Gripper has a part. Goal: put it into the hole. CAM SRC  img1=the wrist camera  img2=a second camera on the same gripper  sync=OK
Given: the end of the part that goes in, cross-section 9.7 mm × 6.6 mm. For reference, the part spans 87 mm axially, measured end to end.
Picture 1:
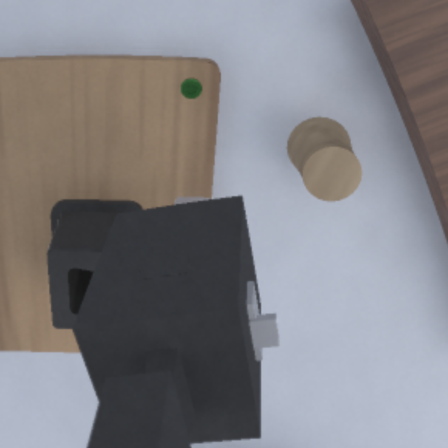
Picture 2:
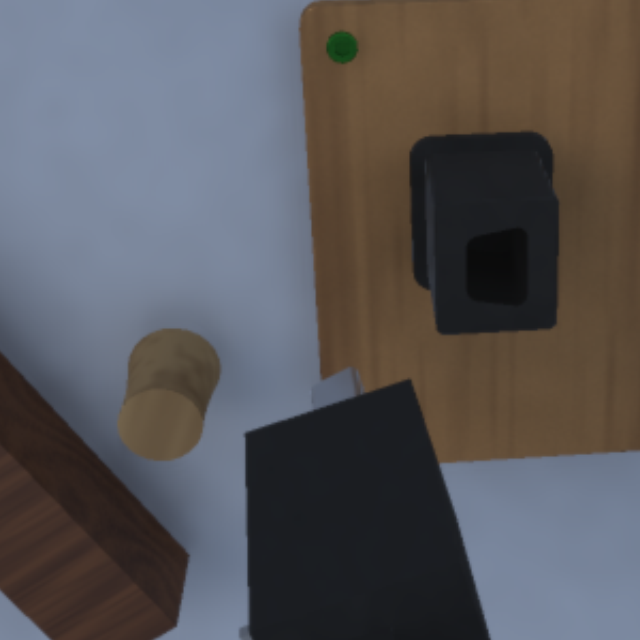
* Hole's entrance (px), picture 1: (88, 292)
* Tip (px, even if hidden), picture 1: (198, 217)
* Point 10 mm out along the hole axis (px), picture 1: (82, 321)
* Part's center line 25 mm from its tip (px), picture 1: (186, 290)
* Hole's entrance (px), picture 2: (497, 268)
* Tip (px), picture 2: (341, 402)
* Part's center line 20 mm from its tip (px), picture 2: (357, 496)
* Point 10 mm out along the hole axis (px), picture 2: (507, 305)
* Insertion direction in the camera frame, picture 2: [-0.08, -0.36, 0.93]
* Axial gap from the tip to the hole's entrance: 1.1 mm
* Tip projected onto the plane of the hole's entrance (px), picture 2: (341, 397)
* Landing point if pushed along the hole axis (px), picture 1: (198, 215)
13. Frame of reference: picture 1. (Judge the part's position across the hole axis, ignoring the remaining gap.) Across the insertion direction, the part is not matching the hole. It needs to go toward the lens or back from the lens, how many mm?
Back from the lens, 19.1 mm.
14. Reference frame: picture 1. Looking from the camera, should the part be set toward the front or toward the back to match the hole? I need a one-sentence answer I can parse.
It should be set toward the back.
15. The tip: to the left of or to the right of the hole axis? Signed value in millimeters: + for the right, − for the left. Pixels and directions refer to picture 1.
18.8
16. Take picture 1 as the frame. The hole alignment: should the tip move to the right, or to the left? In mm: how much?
18.8 mm left
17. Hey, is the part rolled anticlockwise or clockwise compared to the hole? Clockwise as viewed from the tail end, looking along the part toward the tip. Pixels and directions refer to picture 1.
Anticlockwise
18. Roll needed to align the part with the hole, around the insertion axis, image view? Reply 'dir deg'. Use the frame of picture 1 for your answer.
cw 14
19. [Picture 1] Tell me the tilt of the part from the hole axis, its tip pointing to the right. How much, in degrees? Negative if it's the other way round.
5
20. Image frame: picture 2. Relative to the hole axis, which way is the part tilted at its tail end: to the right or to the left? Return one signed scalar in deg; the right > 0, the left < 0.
5
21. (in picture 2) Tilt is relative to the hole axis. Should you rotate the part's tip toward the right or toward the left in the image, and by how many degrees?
Toward the right, 5°
